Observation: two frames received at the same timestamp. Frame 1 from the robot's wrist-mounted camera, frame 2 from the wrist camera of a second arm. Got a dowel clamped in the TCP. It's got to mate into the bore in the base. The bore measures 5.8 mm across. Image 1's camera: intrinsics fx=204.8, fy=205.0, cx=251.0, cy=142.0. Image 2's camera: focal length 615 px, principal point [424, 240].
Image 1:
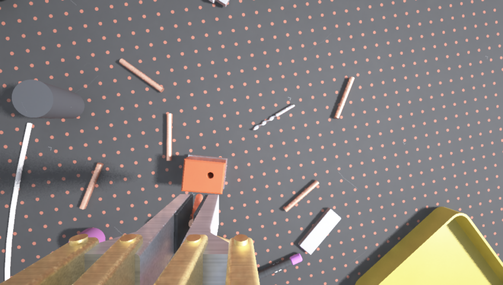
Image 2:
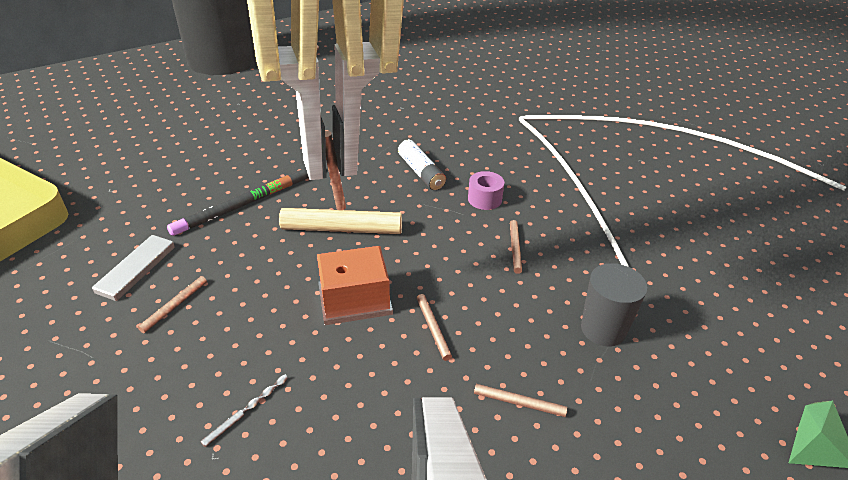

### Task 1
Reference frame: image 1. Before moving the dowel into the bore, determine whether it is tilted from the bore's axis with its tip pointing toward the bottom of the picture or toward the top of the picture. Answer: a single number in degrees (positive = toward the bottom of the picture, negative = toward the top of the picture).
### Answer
1.0
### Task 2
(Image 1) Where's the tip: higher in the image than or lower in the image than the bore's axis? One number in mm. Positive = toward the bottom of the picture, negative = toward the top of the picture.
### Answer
8.3
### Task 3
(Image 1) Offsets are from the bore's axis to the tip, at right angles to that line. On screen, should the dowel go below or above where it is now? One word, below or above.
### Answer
above
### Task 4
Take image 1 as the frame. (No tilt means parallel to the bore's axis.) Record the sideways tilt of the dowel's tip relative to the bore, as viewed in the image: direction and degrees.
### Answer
Left, 5.4°
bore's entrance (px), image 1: [210, 175]
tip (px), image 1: [199, 197]
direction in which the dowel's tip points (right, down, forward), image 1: [-0.19, -0.02, 0.98]
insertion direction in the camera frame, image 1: [-0.10, -0.04, 0.99]
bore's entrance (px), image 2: [341, 269]
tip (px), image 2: [341, 207]
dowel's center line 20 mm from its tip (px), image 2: [335, 177]
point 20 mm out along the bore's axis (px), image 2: [339, 242]
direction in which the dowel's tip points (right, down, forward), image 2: [0.06, 0.72, 0.69]
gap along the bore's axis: 36.0 mm
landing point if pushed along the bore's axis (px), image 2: [345, 257]
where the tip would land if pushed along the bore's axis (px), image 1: [205, 184]
